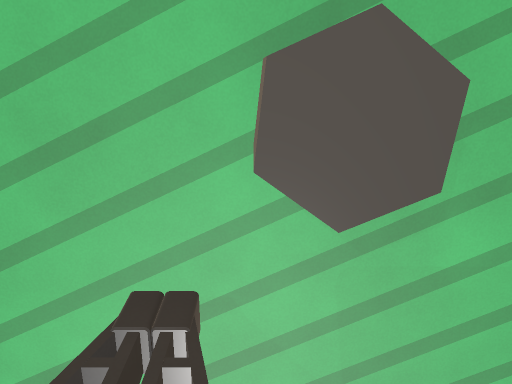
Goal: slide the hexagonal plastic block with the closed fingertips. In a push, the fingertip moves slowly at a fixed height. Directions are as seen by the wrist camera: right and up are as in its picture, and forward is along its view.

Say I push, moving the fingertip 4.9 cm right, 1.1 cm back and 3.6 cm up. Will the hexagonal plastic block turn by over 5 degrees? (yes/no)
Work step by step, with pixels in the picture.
The push goes from (166, 311) to (342, 186).
In the picture, it goes mostly right.
The center of mass is at (342, 118). Projected to the push's height, it's at (346, 120).
The push's line passes below the center of mass.
Pushing right, below the center of mass, turns it counterclockwise.
Answer: yes
